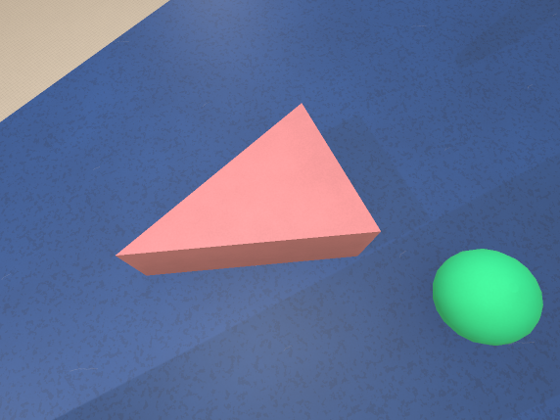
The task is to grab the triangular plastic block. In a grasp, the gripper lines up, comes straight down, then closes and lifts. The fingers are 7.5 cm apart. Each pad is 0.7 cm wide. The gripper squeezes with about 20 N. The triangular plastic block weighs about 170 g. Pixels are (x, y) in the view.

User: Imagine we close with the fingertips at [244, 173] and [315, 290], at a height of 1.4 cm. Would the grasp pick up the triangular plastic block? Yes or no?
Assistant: Yes
